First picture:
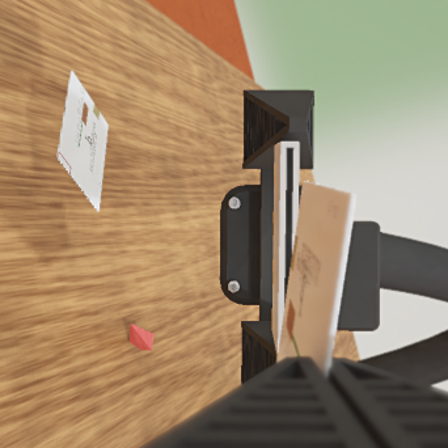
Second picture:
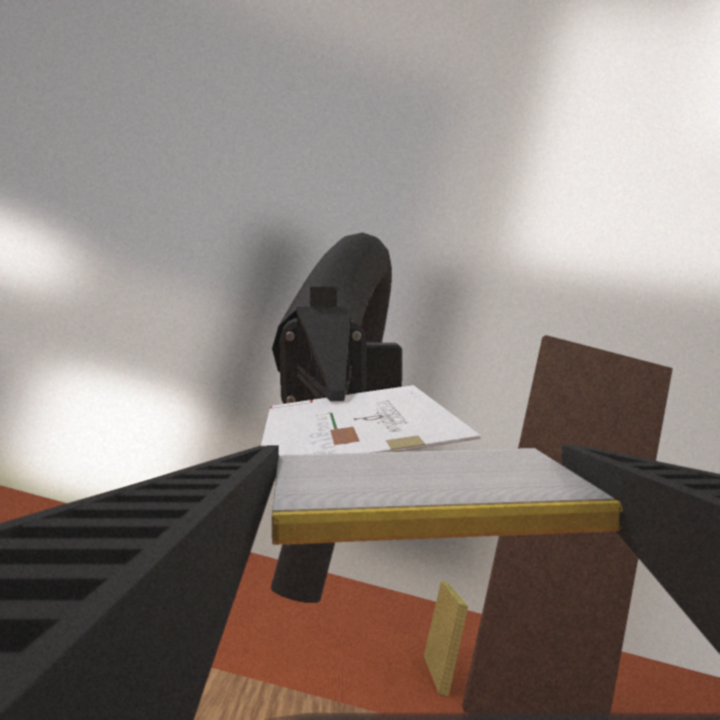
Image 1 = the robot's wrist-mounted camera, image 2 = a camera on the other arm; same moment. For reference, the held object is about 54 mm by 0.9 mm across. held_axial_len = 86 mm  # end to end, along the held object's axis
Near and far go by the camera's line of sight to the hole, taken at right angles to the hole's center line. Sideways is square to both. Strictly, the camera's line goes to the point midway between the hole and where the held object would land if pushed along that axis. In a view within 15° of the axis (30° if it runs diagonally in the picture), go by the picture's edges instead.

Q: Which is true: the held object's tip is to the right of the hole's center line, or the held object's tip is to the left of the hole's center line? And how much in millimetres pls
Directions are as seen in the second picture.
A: 7 mm left
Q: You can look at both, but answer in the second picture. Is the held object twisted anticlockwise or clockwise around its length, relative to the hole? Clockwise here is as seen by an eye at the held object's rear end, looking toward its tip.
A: Clockwise
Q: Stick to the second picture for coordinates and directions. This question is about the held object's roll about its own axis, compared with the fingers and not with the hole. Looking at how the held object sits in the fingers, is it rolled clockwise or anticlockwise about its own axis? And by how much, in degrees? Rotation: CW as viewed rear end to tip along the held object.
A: 7° clockwise
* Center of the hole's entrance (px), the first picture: (288,252)
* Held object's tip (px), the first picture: (289,286)
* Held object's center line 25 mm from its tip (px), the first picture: (296,303)
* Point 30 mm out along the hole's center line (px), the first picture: (296,266)
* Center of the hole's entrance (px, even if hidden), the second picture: (409,462)
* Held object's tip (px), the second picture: (370,454)
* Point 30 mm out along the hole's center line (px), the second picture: (389,433)
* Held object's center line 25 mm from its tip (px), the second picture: (359,431)
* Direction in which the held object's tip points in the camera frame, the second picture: [0.10, 0.10, -0.99]
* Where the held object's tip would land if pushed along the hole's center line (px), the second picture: (374,464)
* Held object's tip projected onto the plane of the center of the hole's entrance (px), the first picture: (287,281)
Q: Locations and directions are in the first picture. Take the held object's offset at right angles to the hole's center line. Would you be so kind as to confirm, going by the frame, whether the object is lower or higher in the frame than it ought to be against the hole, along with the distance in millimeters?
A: Lower, 8 mm
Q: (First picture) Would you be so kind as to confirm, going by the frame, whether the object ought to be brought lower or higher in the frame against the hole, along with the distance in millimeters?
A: Higher, 8 mm
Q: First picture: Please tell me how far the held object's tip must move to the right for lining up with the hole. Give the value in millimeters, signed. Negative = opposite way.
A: 0
